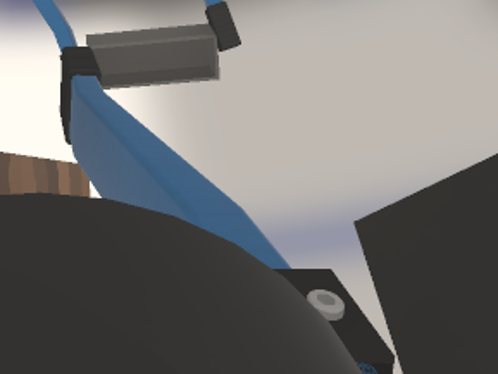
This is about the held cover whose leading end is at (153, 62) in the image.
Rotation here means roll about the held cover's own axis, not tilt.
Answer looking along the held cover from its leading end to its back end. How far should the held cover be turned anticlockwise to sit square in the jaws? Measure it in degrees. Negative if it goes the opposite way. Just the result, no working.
+13.6
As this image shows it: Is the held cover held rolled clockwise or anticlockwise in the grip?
Clockwise
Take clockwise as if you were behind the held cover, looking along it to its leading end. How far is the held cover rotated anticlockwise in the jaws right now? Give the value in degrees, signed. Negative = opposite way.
+13.6
